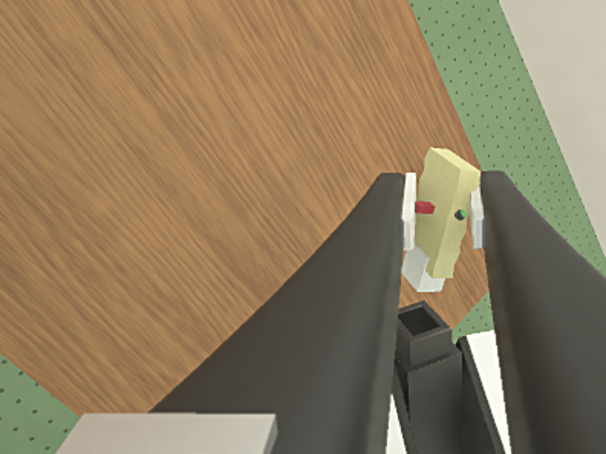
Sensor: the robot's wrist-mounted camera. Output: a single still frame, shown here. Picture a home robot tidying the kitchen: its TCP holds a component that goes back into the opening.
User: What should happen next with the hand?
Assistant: Tilt the component's tail end 16° left and 6° to the near side, pivoting on its tip. Shift the component 1.0 mm left and 1.7 mm to the far side. Then push it straight in.

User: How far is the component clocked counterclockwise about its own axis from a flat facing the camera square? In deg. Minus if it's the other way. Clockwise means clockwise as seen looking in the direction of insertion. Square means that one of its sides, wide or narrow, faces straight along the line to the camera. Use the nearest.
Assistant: 35

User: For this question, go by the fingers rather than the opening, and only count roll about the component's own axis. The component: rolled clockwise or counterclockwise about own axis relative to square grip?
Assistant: Counterclockwise

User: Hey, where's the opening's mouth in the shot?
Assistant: x=417, y=319

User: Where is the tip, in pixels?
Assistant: x=420, y=282

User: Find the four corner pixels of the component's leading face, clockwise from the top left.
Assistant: x=400, y=273, x=423, y=272, x=441, y=291, x=417, y=292

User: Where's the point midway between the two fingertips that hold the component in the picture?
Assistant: x=441, y=185

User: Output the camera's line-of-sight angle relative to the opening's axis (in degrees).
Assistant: 54

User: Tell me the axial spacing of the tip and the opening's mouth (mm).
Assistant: 10.6

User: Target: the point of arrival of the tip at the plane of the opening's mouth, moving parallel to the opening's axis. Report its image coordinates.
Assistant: x=422, y=324
